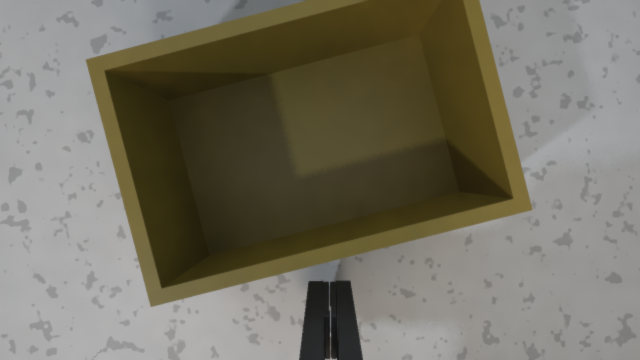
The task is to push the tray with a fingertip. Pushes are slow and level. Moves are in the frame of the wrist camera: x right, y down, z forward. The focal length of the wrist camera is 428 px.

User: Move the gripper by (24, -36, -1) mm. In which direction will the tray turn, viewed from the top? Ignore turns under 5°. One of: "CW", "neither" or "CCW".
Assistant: CCW

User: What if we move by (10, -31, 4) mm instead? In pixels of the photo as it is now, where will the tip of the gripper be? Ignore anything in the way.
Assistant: (358, 211)

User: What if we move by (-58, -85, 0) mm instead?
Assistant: (161, 54)
